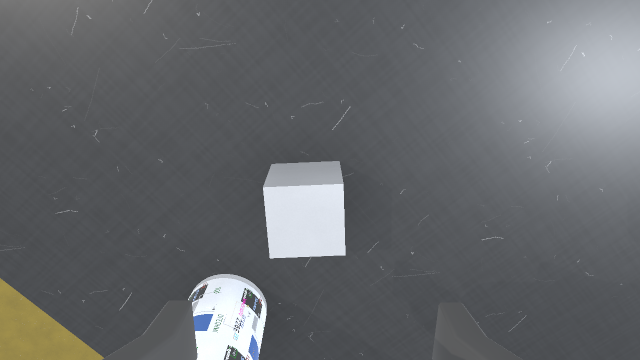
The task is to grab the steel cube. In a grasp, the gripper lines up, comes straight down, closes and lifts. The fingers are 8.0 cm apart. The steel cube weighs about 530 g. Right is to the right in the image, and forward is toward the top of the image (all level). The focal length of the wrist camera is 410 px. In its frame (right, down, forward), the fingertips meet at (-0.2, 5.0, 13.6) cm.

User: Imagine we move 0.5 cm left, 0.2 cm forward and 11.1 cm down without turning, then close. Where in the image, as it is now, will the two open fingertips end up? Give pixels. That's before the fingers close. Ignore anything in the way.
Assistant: (239, 200) and (375, 201)

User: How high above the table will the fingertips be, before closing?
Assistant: 1.3 cm

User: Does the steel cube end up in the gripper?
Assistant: Yes
